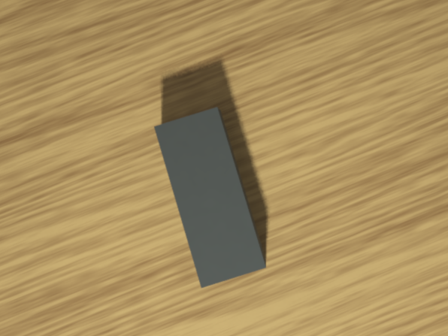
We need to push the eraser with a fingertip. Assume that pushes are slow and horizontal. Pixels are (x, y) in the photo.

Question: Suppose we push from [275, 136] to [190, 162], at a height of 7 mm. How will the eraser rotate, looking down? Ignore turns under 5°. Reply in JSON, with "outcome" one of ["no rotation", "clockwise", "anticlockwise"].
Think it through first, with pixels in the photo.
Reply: In the photo, it goes mostly left.
The center of mass is at [211, 194].
The push's line passes above the center of mass.
Pushing left, above the center of mass, turns it counterclockwise.
Answer: {"outcome": "anticlockwise"}
